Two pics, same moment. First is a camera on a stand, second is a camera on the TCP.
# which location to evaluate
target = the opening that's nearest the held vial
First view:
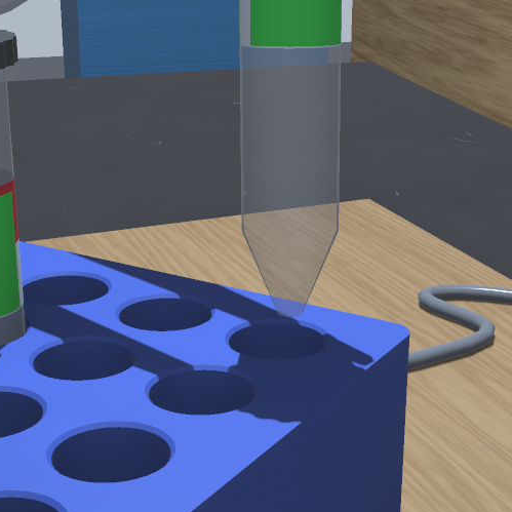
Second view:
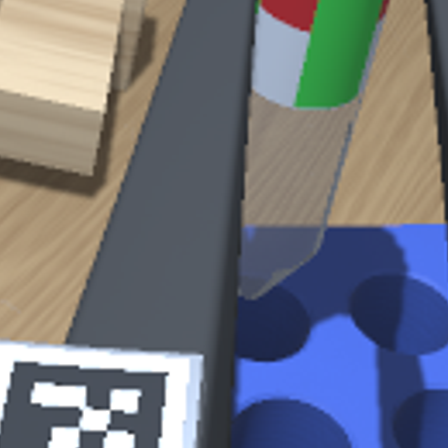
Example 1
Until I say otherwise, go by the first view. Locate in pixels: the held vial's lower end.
(289, 313)

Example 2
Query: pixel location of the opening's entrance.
(277, 338)

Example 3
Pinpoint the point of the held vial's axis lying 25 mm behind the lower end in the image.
(290, 205)

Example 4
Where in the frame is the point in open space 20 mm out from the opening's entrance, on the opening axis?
(278, 255)

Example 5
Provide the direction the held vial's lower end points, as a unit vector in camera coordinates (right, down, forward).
[0.00, 0.96, 0.28]

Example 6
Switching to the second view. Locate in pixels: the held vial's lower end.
(249, 288)

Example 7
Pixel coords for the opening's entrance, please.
(255, 315)

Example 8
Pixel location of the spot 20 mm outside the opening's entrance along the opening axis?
(277, 248)

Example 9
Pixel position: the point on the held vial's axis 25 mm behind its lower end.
(268, 205)

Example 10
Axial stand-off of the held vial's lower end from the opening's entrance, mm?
5.9 mm

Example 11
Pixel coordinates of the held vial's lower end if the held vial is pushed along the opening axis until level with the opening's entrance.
(243, 307)

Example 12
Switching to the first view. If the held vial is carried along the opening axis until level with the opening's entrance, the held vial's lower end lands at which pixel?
(289, 337)

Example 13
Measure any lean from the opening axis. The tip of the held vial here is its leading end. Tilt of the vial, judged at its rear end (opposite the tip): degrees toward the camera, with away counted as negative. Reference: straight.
-6°

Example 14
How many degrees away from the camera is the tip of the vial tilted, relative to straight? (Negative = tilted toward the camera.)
-6°

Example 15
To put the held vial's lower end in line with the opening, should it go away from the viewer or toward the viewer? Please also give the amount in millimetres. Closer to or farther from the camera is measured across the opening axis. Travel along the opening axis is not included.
0.7 mm toward

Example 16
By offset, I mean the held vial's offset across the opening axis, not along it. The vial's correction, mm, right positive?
-2.8 mm

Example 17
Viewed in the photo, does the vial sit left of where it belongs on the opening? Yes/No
No

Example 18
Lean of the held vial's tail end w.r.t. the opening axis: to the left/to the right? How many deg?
1 degree left

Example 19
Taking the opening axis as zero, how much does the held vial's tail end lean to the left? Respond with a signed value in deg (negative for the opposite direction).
1
